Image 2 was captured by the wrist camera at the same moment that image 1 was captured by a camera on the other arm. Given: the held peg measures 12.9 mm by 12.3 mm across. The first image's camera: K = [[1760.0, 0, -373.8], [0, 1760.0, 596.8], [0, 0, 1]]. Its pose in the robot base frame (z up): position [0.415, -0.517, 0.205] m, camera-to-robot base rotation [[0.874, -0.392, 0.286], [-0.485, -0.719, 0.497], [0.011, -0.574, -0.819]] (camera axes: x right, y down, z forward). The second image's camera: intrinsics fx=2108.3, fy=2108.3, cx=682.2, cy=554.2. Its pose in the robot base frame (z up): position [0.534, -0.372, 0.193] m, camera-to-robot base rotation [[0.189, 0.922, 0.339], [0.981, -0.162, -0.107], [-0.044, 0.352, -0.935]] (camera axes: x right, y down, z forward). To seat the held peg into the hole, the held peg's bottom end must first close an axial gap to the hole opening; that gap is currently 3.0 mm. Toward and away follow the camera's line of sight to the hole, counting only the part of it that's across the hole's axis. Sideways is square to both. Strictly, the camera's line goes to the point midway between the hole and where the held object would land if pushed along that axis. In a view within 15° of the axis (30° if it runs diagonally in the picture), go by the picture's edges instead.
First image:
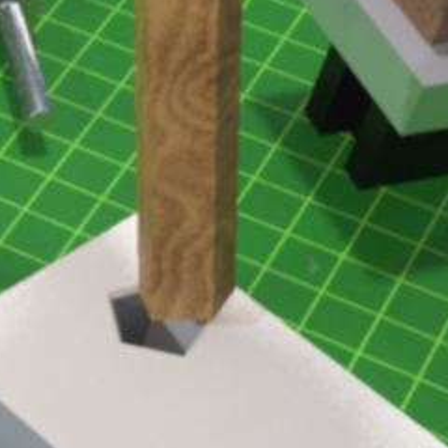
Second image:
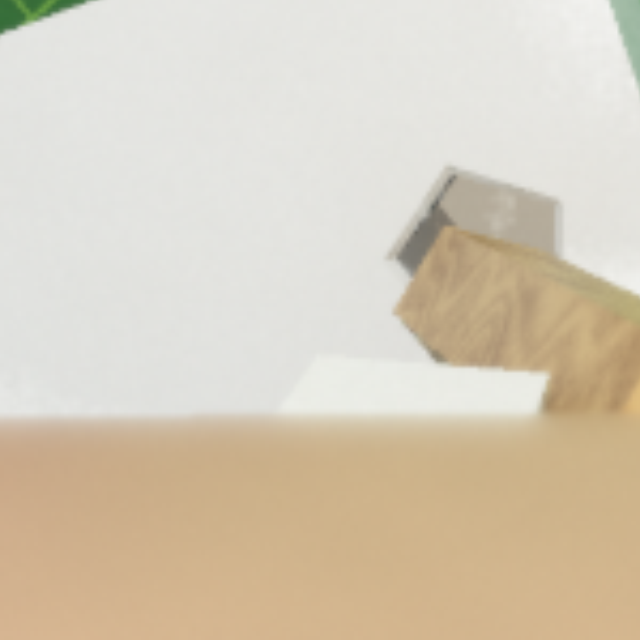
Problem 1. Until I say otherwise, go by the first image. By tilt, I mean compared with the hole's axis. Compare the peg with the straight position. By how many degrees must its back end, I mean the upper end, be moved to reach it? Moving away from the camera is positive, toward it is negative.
-8.9°
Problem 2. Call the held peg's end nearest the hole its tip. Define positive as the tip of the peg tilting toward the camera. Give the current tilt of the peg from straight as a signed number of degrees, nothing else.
8.9
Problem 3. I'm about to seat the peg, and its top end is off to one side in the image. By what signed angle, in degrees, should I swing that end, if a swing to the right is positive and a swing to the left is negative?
17.0°
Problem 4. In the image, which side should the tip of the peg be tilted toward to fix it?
Left
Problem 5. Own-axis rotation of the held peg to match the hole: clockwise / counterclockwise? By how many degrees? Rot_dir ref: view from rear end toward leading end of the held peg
Clockwise, 0.7°
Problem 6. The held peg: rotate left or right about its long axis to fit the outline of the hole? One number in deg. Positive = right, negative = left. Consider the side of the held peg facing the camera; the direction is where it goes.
-0.7
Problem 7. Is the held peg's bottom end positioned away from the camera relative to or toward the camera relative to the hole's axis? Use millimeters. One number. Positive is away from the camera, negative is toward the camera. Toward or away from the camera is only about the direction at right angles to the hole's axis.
1.9
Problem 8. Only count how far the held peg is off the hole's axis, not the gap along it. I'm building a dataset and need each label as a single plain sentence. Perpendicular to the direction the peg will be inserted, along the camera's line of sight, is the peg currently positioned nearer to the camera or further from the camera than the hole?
It is positioned further from the camera.
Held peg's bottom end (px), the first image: (185, 298)
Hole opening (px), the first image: (159, 316)
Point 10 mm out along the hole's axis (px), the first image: (178, 264)
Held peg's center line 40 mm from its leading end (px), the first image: (186, 22)
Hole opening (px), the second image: (483, 259)
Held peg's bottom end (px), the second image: (476, 304)
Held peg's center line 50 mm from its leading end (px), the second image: (626, 406)
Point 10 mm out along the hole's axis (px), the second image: (465, 288)
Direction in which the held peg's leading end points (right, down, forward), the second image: [-0.26, -0.23, 0.94]
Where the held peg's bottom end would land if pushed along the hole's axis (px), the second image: (481, 295)
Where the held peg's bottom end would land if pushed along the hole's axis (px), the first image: (179, 313)
